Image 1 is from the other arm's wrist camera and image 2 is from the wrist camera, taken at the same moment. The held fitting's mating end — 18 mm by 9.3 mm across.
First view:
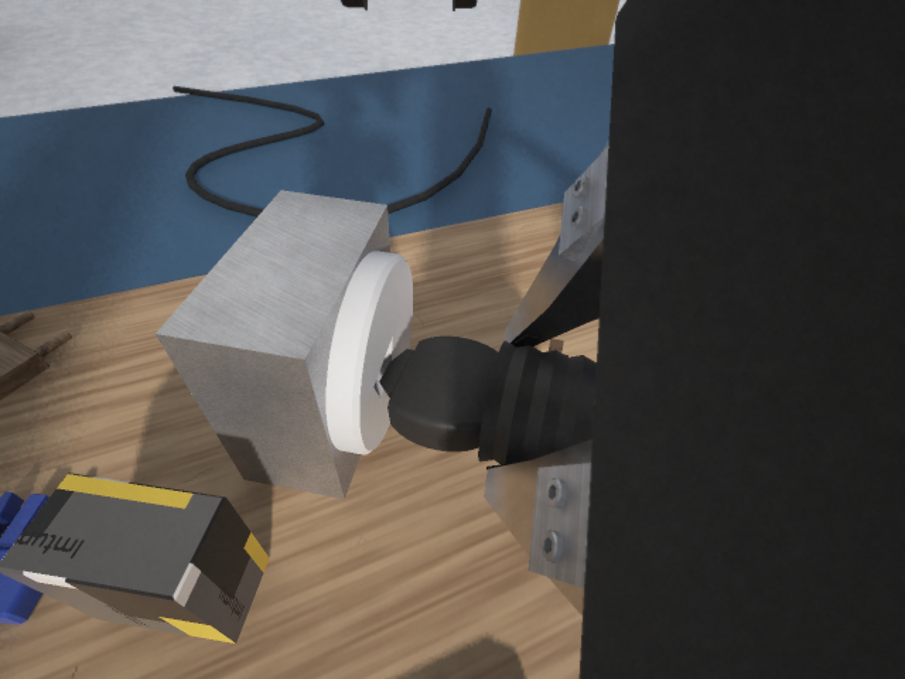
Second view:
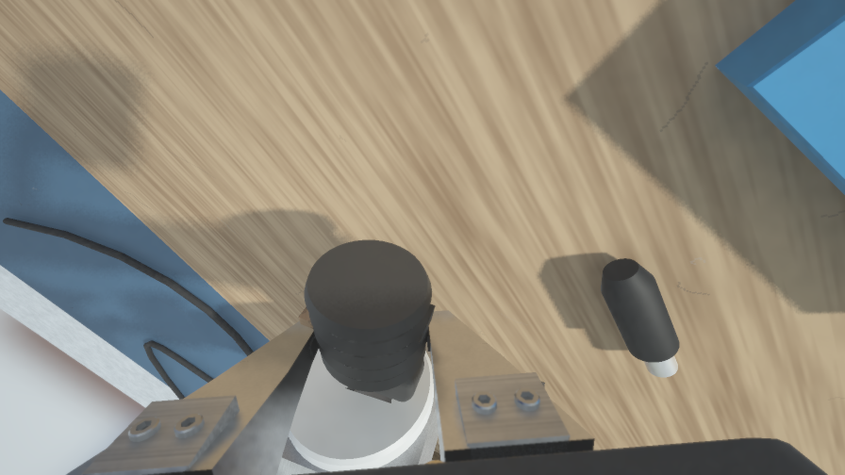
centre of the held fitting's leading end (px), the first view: [385, 376]
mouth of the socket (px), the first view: [384, 372]
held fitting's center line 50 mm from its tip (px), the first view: [547, 411]
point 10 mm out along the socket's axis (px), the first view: [416, 377]
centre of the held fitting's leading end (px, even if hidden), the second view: [377, 384]
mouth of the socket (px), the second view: [373, 383]
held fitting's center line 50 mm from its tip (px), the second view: [371, 315]
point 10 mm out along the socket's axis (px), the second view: [370, 369]
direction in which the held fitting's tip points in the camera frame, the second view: [-0.05, 0.73, 0.69]
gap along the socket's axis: 0.0008 m
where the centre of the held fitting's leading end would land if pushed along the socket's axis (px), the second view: [377, 385]
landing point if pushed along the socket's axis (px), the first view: [383, 376]

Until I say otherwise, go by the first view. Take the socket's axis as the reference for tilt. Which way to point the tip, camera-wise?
Toward the camera.

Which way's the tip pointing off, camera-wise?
Away from the camera.

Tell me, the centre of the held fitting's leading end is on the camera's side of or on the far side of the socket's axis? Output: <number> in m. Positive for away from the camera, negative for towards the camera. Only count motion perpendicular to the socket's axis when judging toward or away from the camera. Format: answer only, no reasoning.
-0.0015

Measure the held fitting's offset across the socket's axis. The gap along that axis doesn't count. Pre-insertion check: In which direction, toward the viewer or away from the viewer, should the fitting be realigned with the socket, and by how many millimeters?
Away from the viewer, 1.5 mm
